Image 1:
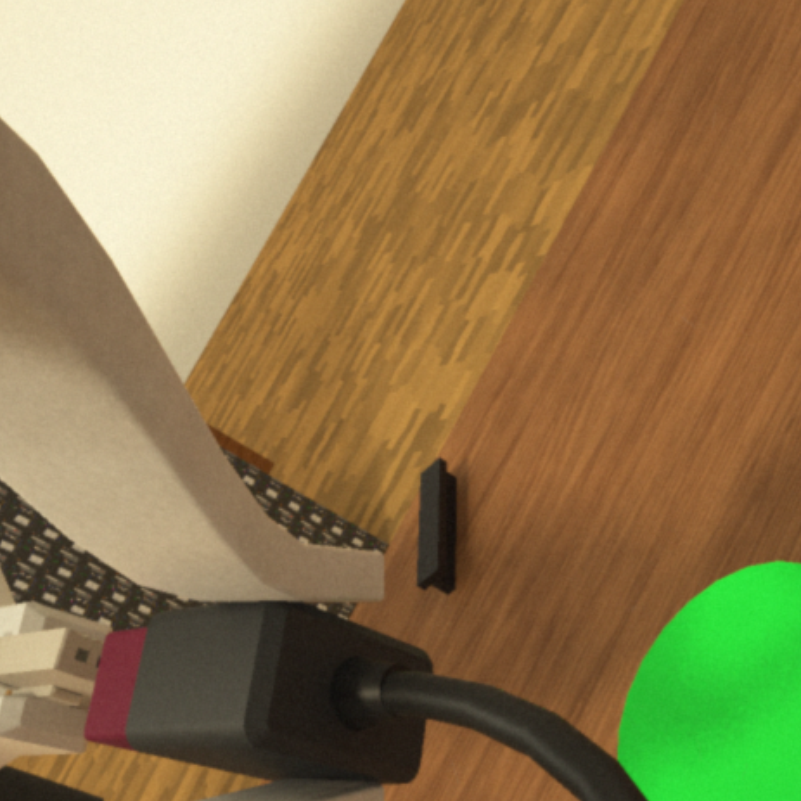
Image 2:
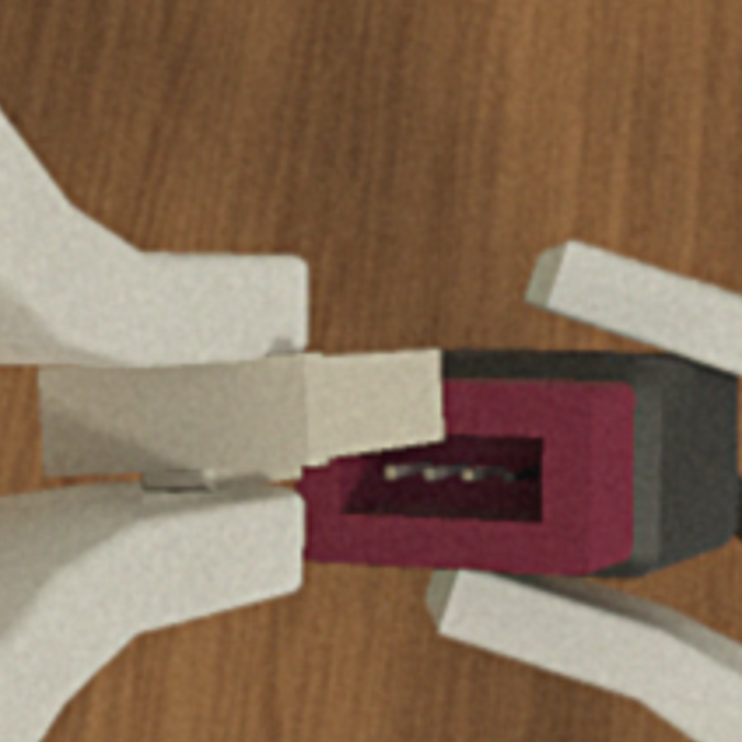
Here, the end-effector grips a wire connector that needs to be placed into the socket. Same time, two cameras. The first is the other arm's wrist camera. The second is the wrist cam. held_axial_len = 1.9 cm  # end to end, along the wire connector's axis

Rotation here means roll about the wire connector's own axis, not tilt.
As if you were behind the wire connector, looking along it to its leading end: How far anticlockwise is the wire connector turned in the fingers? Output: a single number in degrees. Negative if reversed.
4
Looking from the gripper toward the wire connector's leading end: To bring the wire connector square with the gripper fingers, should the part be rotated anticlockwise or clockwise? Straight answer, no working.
clockwise
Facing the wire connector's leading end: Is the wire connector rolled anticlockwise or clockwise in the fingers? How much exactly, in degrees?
clockwise, 4°
